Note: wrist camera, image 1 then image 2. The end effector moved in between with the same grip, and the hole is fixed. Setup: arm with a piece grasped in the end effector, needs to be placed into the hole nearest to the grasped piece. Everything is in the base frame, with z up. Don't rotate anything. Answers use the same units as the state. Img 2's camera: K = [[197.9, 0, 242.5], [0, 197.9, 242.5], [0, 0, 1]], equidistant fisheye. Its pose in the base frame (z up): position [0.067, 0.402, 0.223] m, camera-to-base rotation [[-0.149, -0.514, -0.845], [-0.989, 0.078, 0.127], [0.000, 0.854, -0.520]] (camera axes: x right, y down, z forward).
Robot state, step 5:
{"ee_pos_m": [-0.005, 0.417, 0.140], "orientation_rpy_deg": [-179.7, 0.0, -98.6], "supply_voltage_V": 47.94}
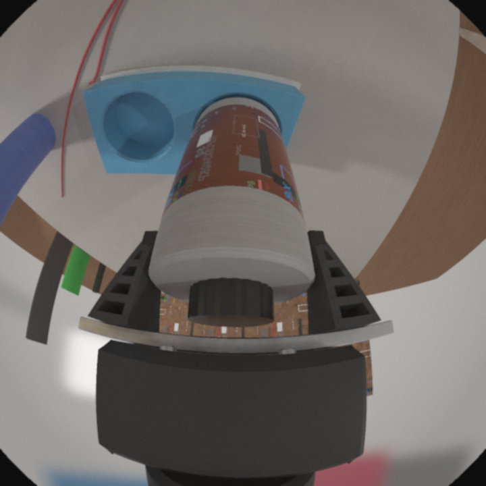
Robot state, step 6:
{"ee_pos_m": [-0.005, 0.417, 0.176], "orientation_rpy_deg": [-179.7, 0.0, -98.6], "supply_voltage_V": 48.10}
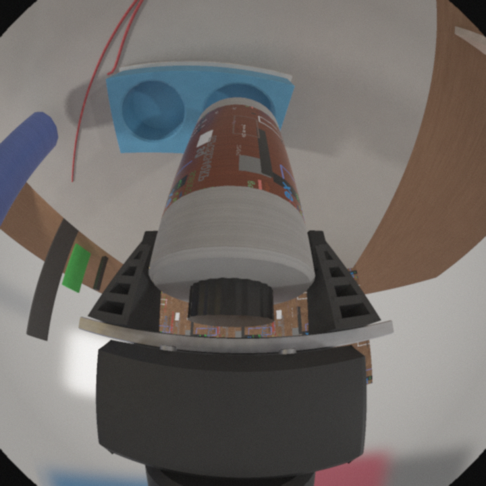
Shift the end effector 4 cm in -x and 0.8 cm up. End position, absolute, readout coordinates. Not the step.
[-0.045, 0.417, 0.184]
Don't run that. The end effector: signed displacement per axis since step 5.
[0.000, 0.000, 0.036]
